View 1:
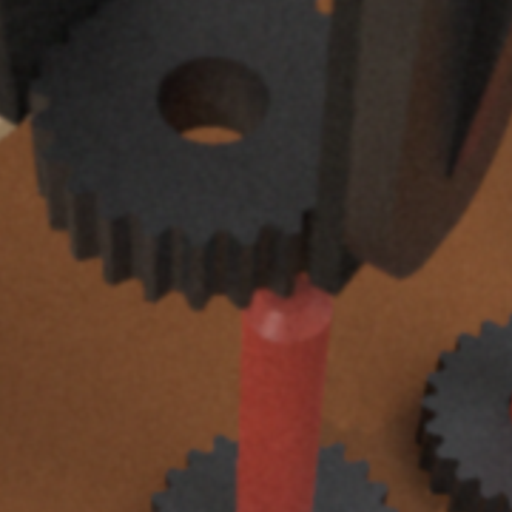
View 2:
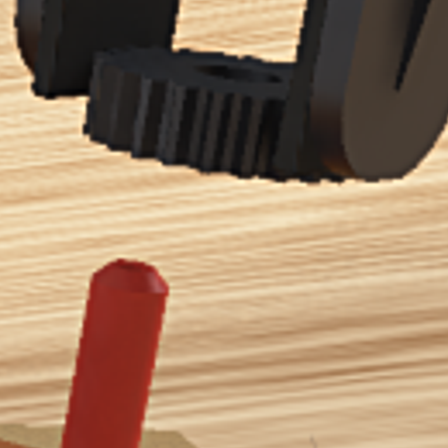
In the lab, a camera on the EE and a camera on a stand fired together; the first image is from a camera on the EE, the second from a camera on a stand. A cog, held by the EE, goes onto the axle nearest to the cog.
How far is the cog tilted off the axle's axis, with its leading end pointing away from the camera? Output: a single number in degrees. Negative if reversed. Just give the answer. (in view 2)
-2
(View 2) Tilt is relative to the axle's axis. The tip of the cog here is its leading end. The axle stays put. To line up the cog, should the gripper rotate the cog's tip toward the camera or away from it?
Rotate the tip 2° away from the camera.
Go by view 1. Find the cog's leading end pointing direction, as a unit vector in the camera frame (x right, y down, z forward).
[-0.02, 0.43, 0.90]
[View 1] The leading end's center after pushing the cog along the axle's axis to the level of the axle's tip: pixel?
(211, 279)
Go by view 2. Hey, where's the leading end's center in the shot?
(224, 151)
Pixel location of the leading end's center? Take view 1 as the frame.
(211, 169)
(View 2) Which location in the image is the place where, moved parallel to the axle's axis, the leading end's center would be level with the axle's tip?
(198, 281)
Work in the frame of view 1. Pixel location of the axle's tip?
(288, 293)
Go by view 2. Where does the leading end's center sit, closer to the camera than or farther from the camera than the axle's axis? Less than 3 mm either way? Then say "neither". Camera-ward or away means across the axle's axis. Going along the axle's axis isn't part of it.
neither
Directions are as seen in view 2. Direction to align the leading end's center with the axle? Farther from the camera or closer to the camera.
Farther
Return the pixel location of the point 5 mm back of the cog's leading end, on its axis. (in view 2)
(233, 96)
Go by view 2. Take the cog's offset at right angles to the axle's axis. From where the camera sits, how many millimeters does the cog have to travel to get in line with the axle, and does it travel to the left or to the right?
6.1 mm, to the left
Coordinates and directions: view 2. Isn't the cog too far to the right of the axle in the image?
Yes
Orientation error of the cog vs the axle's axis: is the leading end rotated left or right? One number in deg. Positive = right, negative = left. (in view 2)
1
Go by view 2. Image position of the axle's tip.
(133, 265)
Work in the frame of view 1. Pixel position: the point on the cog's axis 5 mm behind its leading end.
(212, 120)
